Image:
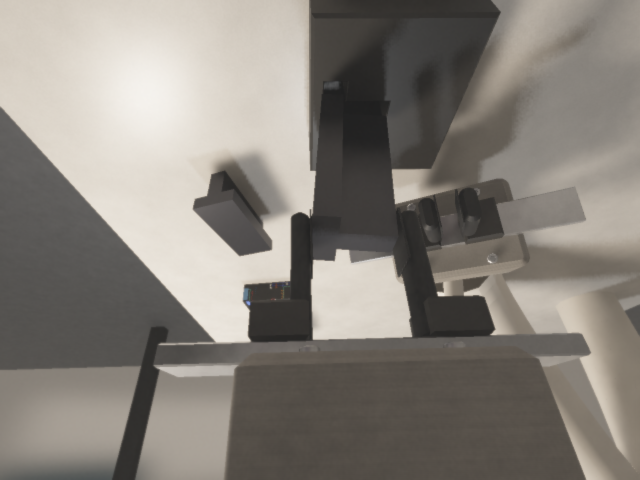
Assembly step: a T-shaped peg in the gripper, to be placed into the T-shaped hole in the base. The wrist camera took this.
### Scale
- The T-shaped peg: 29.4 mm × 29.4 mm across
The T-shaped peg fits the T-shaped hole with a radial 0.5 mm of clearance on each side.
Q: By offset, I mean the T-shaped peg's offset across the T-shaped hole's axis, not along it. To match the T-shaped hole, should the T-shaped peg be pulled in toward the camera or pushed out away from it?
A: Pulled in
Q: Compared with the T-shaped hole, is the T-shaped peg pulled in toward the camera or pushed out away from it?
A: Pushed out
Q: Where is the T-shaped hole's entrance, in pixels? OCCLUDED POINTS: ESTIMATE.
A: [354, 113]
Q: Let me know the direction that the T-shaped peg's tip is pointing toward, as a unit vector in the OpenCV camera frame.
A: [0.07, -0.85, 0.52]
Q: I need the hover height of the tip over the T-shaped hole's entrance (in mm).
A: 6.2 mm
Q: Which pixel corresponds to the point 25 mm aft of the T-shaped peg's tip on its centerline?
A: [352, 162]
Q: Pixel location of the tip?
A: [352, 124]
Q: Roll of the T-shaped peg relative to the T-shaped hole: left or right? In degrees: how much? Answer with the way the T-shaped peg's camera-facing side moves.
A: 0 deg
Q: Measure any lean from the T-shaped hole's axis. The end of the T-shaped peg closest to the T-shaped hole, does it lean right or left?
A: It leans right.
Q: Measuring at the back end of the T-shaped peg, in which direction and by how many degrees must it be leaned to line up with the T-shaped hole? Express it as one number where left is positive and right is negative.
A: -6°
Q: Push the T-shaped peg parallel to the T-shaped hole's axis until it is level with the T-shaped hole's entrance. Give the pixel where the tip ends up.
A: [351, 116]
